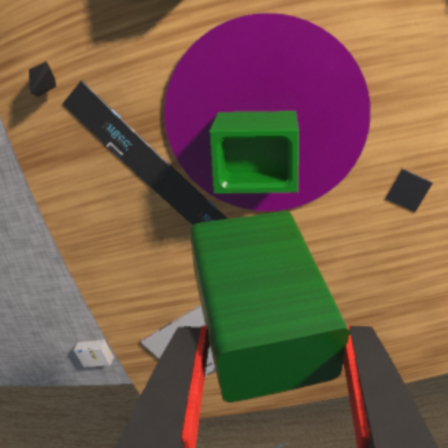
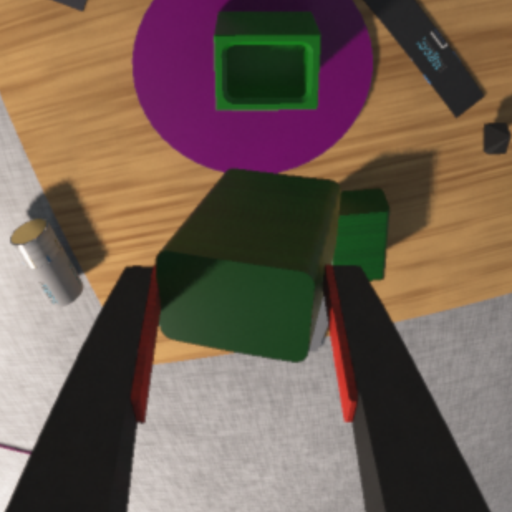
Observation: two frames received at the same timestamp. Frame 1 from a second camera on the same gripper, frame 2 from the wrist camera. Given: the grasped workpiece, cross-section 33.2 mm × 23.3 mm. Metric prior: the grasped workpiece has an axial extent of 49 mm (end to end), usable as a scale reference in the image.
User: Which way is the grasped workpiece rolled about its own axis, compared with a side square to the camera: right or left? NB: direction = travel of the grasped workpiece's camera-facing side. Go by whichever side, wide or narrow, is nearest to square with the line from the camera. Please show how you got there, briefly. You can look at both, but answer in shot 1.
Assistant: Across its leading end, its midline runs from (191, 253) to (291, 238)
Square to the camera, that would run from (194, 261) to (291, 229)
So it's rolled about 13° right
Answer: Right
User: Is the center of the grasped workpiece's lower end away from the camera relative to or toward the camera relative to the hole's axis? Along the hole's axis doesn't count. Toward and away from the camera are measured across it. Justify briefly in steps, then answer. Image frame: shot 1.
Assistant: Shot 1: leading end at (242, 245), hole at (254, 162)
Shot 2: leading end at (279, 211), hole at (267, 73)
Let g be the gap along the axis, d the offset away from shot 1's camera, and s the offset to the right in shot 1
s ≈ -1.0 mm
In shot 1 it looks 27.1 mm out along the axis: 0.35 g + 0.94 d + 0.01 s = 27.1
In shot 2 it looks 38.8 mm out along the axis: 0.36 g - 0.9 d - 0.23 s = 38.8
Solving: g = 92.8 mm, d = -5.7 mm
Answer: Toward
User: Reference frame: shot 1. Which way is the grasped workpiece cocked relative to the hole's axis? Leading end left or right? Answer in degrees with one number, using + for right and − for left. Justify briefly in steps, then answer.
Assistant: Leading end at (242, 245)
30 mm back along its center line: (265, 313)
If it were straight, that would be at (236, 302)
The difference has a component of 30.5 px right
At about 3.64 px/mm, that's 30.5 / 3.64 = 8.4 mm
Its back end leans asin(8.4 / 30) = 16° that way, so its leading end points left
Answer: -16
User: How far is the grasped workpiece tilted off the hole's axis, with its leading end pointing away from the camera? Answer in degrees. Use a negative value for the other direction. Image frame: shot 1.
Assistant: -8
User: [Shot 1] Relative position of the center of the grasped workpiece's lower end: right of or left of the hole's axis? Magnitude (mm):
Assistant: Left, 1.0 mm
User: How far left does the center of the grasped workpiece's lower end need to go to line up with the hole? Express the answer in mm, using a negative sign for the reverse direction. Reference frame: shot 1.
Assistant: -1.0
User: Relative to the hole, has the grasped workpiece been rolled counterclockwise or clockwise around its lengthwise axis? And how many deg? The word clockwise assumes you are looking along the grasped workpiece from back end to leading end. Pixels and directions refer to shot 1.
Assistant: Clockwise, 1 deg
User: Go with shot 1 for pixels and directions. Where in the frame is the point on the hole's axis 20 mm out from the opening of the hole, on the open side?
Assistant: (253, 177)
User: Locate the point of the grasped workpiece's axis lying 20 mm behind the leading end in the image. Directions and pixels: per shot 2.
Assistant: (263, 244)
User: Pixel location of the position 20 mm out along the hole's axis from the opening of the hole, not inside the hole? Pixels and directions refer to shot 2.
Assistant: (269, 92)
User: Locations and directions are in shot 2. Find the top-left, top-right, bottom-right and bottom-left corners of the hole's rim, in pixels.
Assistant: (226, 46), (308, 46), (306, 99), (227, 100)
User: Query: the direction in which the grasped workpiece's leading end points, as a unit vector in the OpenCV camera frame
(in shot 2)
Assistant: [0.21, -0.30, 0.93]
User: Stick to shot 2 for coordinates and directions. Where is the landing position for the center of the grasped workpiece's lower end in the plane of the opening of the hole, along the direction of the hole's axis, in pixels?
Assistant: (267, 86)
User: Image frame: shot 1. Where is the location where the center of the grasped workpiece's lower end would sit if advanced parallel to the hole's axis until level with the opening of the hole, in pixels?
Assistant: (254, 151)
